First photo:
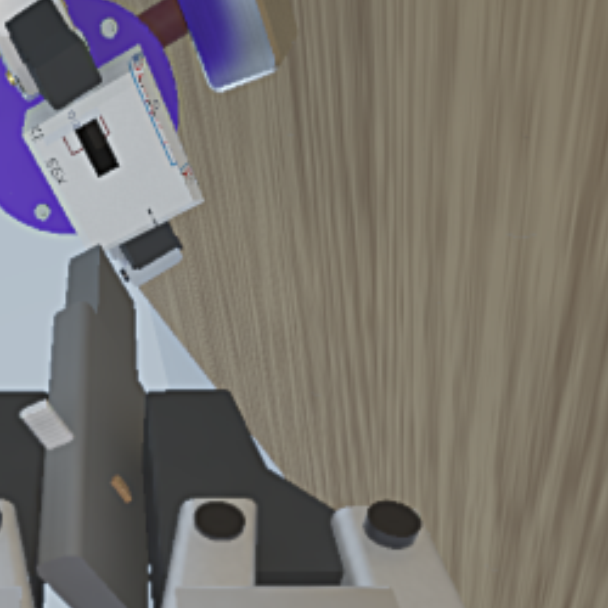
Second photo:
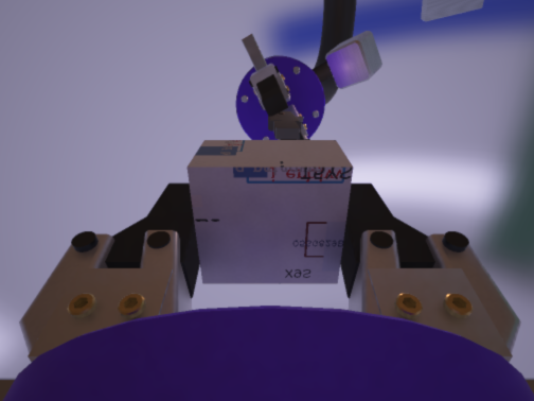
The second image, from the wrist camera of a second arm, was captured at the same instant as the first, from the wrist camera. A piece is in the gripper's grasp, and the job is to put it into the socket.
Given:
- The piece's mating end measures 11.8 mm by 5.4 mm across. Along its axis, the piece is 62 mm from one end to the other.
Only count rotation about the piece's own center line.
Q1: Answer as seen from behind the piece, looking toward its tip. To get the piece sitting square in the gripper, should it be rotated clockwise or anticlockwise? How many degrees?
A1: Clockwise, 29.0°
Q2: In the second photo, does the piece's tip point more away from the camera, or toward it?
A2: Toward
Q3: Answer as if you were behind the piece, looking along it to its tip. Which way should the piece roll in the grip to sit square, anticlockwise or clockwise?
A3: Clockwise
